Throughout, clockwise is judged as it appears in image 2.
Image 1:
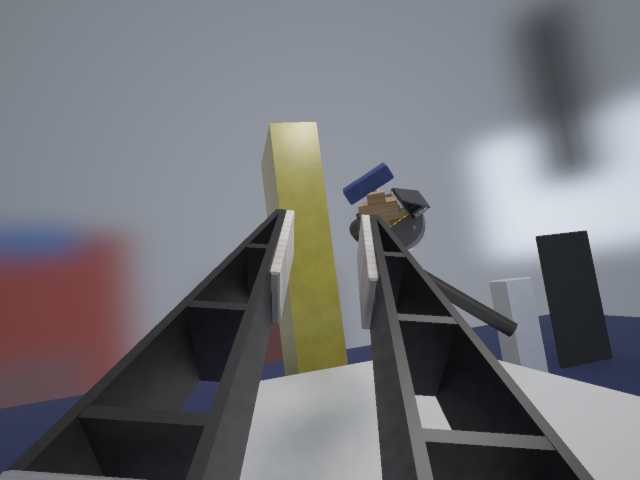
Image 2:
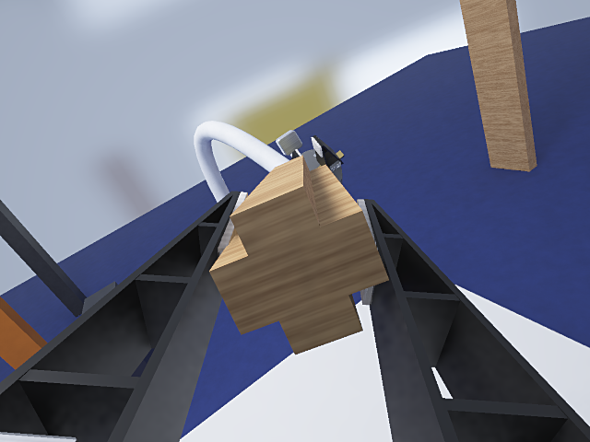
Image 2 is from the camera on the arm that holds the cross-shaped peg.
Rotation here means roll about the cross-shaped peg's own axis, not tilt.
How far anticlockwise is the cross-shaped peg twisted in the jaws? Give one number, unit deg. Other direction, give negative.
26
